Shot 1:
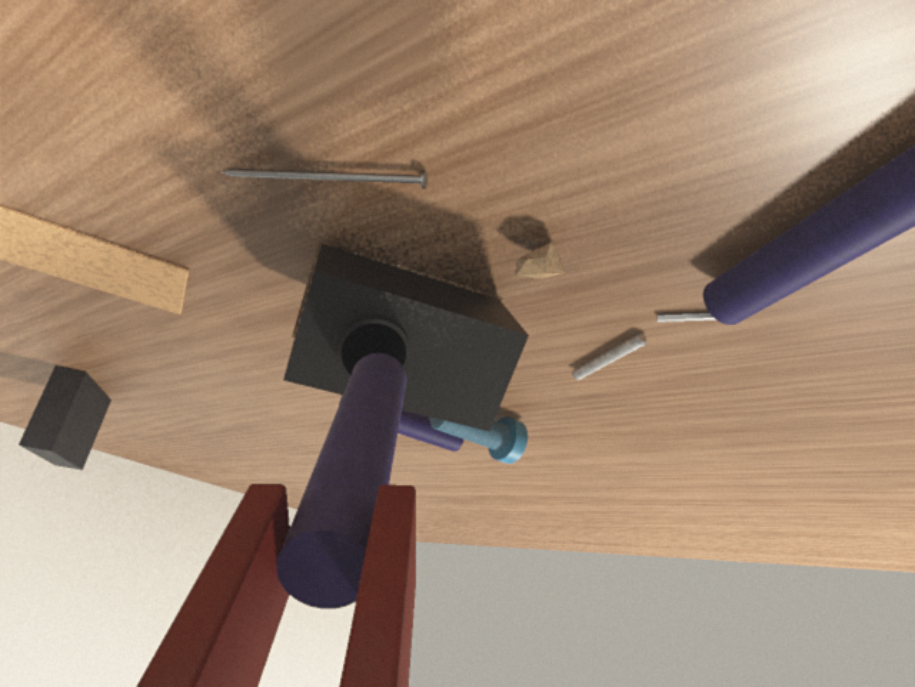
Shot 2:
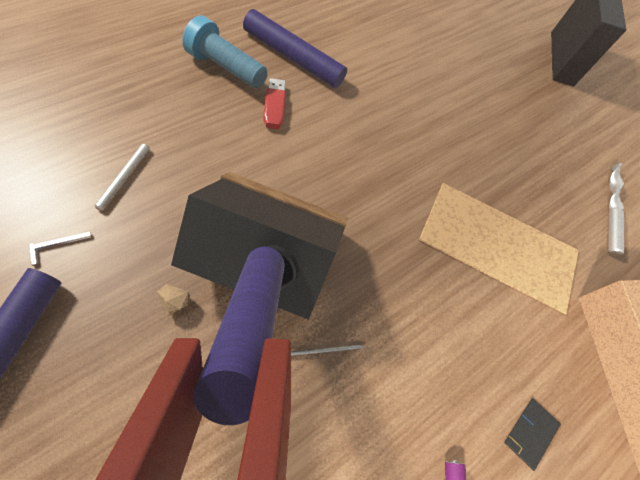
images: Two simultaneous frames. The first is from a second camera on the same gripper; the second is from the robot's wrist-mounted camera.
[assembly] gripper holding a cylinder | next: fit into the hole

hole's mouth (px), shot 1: (374, 353)
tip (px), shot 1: (379, 378)
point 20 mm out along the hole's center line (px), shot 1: (376, 377)
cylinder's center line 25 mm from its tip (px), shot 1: (369, 412)
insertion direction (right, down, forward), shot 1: [-0.16, -0.35, 0.92]
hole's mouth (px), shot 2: (271, 272)
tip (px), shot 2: (265, 264)
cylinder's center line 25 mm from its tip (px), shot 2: (258, 288)
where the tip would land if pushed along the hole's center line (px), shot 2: (268, 259)
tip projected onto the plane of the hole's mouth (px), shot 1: (378, 371)
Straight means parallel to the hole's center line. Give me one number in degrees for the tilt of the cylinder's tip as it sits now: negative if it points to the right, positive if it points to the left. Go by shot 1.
-9°
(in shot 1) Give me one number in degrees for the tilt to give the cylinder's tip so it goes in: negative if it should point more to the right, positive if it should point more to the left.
+9°
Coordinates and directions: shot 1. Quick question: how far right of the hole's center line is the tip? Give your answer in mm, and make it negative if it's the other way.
1.0
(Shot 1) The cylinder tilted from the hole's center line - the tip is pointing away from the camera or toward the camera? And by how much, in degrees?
1 deg away
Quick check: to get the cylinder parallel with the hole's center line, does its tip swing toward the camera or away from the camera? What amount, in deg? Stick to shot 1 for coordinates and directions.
1 deg toward
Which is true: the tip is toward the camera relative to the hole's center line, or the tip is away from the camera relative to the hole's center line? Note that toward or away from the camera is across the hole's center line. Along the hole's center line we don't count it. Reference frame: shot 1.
away
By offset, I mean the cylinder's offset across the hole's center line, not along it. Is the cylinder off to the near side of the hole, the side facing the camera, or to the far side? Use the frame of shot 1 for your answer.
far
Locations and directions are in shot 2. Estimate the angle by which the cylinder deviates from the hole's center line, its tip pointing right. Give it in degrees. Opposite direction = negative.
-9
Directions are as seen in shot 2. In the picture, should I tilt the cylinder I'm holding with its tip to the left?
No
